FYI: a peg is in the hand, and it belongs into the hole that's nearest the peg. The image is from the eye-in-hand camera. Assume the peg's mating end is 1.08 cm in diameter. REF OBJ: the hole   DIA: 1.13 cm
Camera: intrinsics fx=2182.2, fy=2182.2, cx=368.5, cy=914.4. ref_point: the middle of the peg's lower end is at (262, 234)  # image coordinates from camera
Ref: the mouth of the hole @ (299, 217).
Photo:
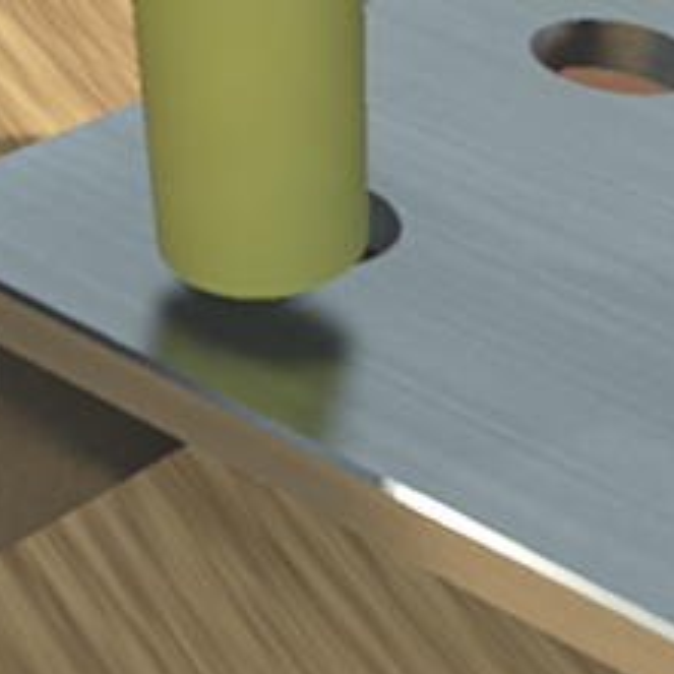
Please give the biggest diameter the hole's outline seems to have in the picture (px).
208 px
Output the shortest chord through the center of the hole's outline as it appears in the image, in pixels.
97 px
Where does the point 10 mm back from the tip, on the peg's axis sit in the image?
(251, 50)
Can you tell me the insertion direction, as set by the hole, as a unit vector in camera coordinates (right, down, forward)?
[-0.10, 0.71, 0.70]
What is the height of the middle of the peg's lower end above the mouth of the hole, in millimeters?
2.6 mm
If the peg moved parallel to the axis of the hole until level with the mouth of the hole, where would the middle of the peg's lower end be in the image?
(259, 280)
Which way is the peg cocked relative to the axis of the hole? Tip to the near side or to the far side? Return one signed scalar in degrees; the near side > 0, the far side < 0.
-7
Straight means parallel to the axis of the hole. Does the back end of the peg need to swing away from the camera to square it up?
Yes
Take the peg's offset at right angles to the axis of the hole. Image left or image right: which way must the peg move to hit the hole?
Image right
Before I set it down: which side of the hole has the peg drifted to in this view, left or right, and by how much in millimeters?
Left, 1.8 millimeters
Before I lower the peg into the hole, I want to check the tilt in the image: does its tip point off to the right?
Yes
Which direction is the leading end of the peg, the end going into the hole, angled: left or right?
right
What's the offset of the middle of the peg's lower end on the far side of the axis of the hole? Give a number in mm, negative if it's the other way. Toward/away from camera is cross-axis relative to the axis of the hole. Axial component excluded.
-7.3
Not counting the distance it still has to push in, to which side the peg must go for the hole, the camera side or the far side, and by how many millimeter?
To the far side, 7.3 mm.
